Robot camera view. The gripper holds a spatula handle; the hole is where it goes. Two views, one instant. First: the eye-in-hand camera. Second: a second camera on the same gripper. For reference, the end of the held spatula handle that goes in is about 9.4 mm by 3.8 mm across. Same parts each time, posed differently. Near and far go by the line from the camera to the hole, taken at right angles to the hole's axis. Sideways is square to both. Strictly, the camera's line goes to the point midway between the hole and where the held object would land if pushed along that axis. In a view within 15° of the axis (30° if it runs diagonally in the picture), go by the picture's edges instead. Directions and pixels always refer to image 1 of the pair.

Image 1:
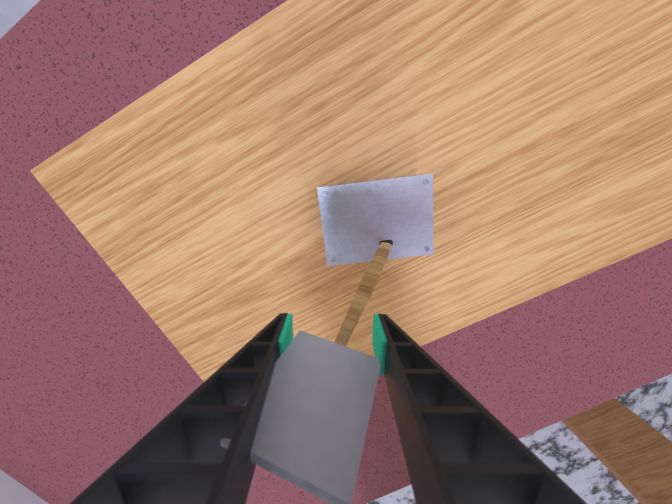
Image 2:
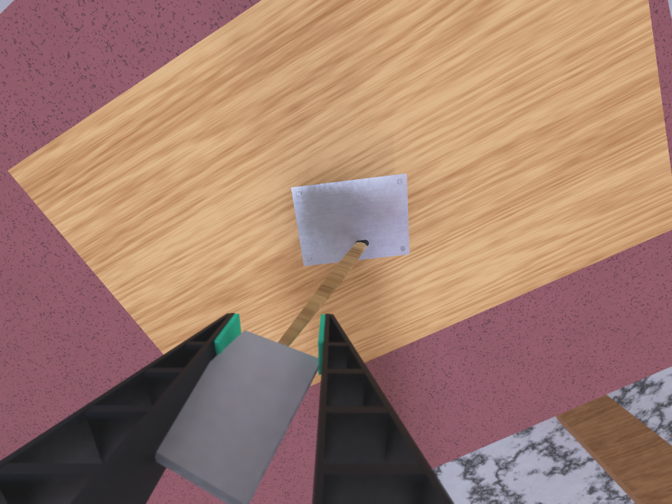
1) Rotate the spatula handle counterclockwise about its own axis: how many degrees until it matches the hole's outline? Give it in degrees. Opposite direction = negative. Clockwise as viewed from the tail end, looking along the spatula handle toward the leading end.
15.6
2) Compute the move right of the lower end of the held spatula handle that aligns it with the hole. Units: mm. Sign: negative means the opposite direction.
0.3
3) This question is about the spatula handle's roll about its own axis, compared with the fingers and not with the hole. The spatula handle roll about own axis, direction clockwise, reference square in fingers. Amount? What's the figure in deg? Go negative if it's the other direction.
7.6
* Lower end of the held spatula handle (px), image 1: [386, 243]
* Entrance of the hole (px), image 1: [386, 243]
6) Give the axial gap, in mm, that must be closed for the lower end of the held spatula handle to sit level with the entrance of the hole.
Hard to tell at this size: roughly 0 to 19 mm. A closer look would help.

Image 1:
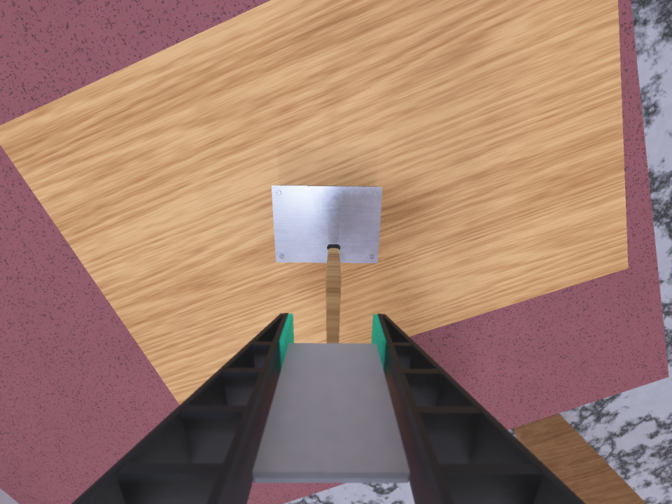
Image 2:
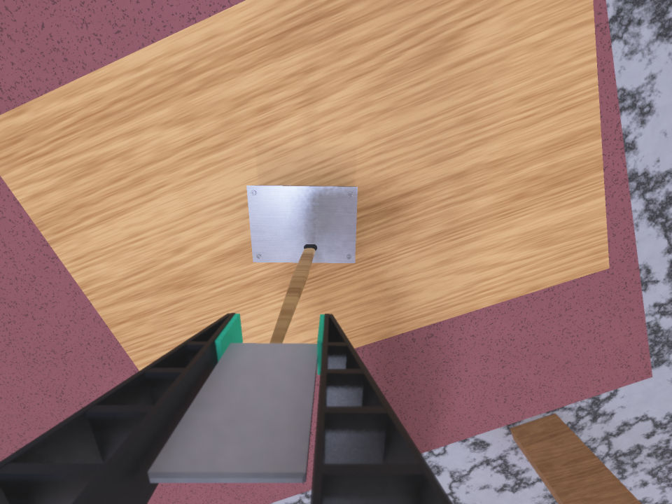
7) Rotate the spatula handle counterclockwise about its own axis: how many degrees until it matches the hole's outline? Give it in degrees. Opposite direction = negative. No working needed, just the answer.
0.0
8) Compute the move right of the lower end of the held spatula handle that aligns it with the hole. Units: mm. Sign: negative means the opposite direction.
0.0
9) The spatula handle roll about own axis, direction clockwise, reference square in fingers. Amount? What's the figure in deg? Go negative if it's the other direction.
0.0
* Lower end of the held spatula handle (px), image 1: [333, 249]
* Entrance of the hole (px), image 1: [333, 247]
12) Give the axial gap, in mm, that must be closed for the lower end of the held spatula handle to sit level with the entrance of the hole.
Hard to tell at this size: roughly 0 to 21 mm. A closer look would help.

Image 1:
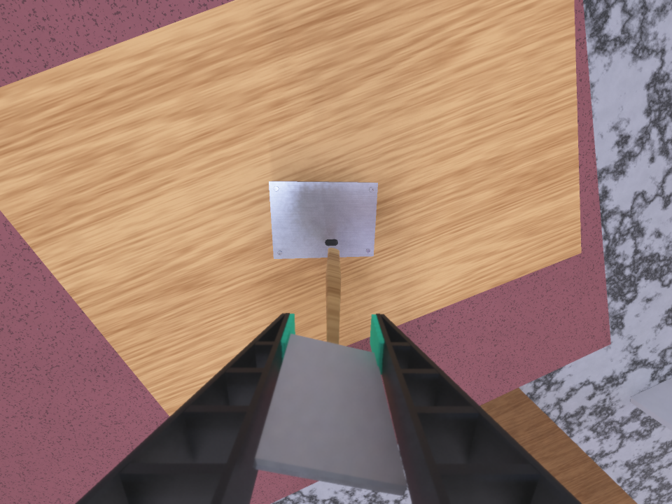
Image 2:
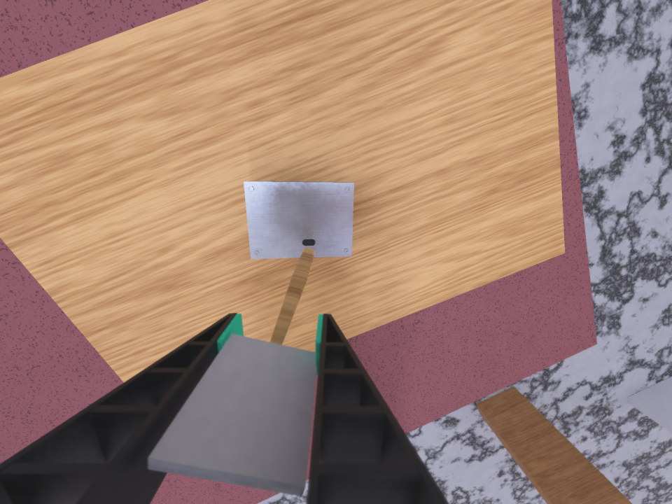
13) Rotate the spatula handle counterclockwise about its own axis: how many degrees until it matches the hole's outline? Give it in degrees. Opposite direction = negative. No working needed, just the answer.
14.4
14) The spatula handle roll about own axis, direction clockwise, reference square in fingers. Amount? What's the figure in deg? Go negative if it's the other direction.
14.4
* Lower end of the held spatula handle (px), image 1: [333, 249]
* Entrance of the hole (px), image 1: [331, 242]
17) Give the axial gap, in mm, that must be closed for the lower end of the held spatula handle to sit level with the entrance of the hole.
Hard to tell at this size: roughly 4 to 27 mm. A closer look would help.
